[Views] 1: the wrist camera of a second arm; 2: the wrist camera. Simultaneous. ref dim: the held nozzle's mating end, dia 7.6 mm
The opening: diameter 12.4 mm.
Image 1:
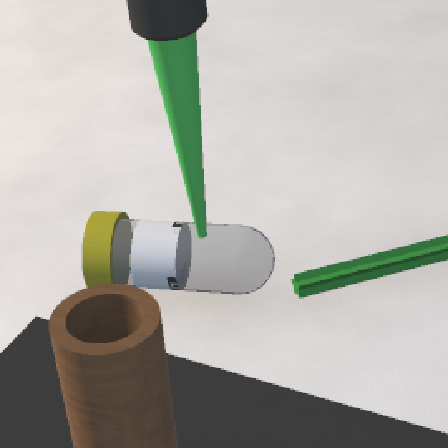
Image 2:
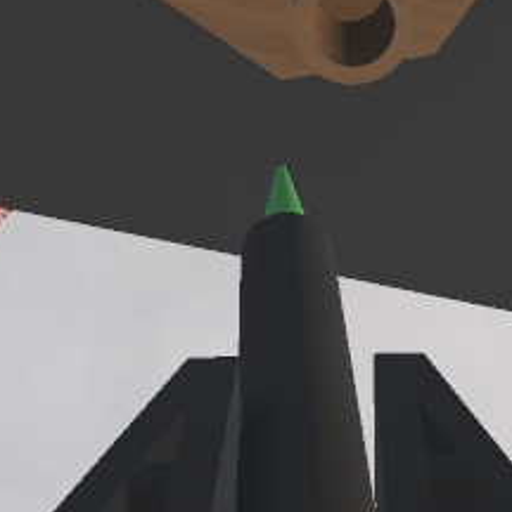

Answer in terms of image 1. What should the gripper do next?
Swing the held nozzle's rear end 2.8° right, pivoting on its tip. Shift the held nozzle 17 mm left and 16 mm to the near side. Then push it straight in.
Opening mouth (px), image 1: (104, 318)
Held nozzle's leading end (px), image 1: (202, 235)
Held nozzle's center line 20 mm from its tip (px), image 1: (186, 129)
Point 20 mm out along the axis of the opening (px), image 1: (86, 211)
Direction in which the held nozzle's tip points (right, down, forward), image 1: [0.16, 0.77, 0.62]
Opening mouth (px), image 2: (352, 25)
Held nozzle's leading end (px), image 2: (281, 169)
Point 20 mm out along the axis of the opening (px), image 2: (354, 53)
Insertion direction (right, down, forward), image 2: [-0.03, -0.26, 0.97]
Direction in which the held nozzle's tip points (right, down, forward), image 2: [-0.08, -0.26, 0.96]
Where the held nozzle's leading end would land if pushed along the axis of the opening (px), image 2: (281, 166)
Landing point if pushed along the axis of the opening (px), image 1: (203, 245)
